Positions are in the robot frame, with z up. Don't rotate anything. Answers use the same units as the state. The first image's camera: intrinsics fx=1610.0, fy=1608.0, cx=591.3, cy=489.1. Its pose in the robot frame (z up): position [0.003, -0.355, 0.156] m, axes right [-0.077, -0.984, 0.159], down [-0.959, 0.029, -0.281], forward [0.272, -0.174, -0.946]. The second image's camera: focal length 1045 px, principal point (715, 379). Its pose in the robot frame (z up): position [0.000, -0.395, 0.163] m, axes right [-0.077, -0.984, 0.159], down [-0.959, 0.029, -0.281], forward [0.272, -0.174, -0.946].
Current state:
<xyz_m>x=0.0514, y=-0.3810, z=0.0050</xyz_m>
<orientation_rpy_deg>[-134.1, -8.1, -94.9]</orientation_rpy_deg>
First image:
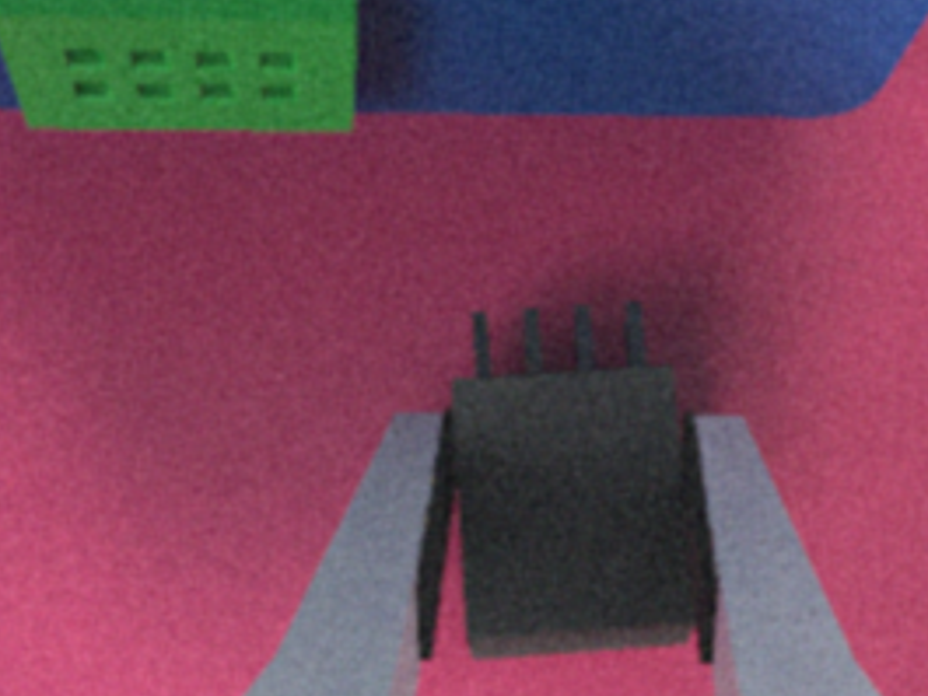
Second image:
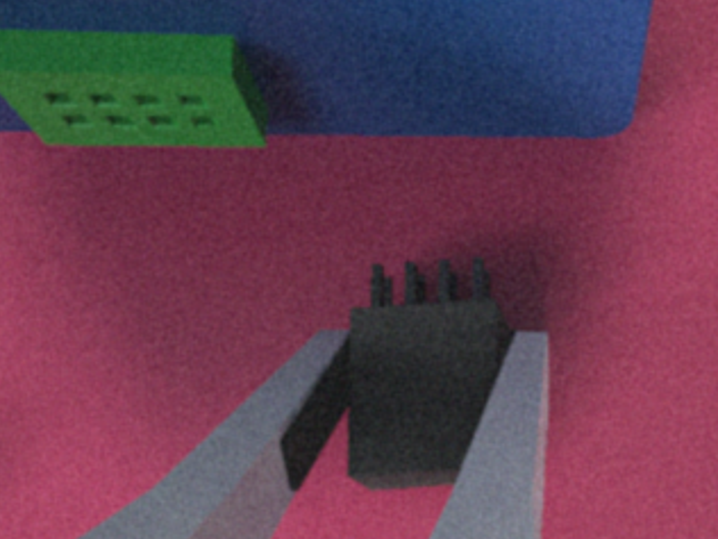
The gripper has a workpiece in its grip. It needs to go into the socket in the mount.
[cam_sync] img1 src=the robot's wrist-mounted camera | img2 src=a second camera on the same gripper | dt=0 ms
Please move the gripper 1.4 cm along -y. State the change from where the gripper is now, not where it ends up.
x=0.0000, y=-0.0140, z=0.0000

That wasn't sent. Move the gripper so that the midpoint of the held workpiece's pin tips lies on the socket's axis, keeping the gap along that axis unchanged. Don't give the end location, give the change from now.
x=0.0000, y=0.0341, z=0.0273
